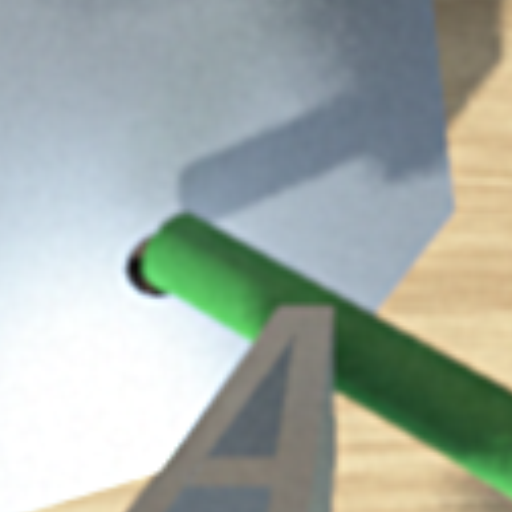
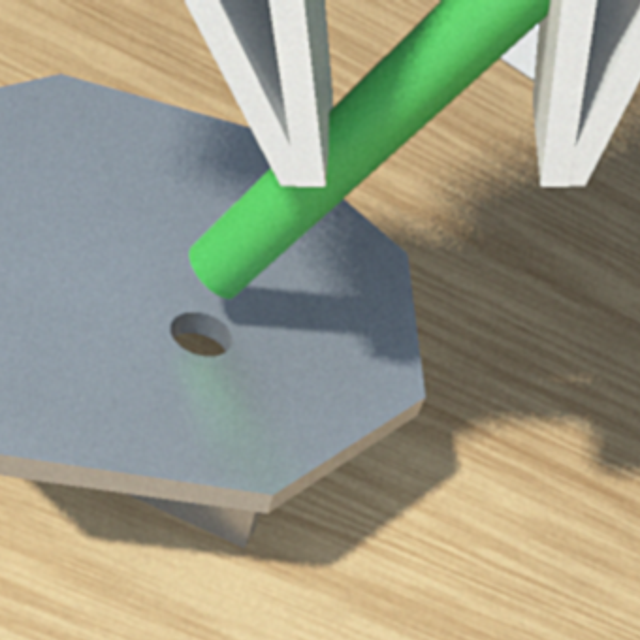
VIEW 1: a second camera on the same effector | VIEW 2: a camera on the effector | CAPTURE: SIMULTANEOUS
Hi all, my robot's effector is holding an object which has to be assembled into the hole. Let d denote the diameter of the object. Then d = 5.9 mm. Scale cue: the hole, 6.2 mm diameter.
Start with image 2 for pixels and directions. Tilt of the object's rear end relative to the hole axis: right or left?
Right
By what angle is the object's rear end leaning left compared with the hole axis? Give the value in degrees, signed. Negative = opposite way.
-29.8
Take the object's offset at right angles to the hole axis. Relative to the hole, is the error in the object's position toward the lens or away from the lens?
Away from the lens
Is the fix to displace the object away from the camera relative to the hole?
No
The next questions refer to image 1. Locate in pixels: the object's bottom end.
(174, 249)
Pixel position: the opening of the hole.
(164, 264)
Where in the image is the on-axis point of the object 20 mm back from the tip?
(369, 360)
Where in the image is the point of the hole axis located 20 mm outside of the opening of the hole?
(221, 428)
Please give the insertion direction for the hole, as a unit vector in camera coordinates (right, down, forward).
[-0.33, -0.37, 0.87]
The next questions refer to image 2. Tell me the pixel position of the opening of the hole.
(201, 334)
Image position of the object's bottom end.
(214, 271)
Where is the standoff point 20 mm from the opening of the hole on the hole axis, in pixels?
(232, 145)
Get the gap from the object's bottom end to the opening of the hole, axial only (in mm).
4.3 mm
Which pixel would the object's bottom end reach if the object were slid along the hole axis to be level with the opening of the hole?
(208, 306)
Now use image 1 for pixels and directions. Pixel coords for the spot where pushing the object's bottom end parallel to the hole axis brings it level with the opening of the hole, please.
(163, 217)
